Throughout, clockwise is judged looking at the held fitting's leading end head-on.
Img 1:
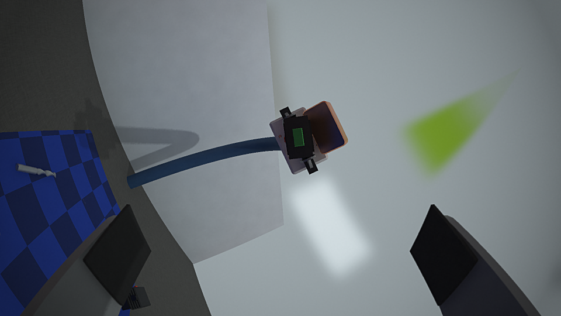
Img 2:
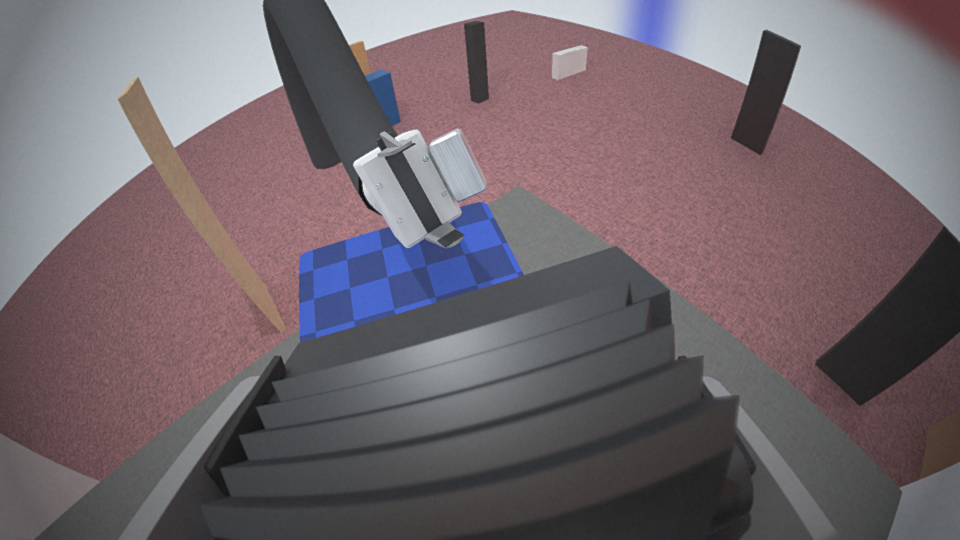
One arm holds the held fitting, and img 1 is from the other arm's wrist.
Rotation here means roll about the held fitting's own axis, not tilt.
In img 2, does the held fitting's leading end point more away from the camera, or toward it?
away

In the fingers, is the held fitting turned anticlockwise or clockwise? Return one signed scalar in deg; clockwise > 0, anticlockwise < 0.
18
